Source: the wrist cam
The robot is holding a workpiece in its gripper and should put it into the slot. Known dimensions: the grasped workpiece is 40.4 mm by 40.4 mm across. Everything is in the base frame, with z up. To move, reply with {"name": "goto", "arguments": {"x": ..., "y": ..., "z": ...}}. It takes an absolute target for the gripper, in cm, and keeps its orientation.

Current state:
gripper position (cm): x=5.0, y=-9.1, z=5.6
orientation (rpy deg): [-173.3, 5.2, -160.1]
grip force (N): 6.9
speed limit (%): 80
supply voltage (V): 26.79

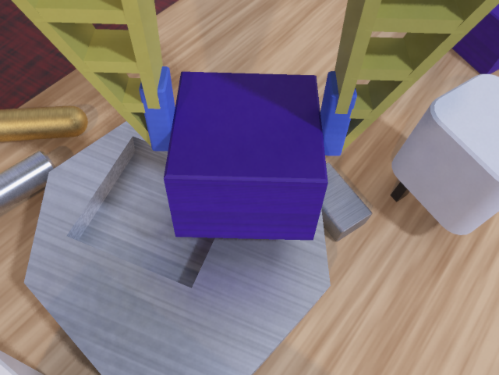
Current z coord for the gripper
5.6 cm
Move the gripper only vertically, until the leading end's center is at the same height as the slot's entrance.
{"name": "goto", "arguments": {"x": 5.0, "y": -9.1, "z": 4.5}}
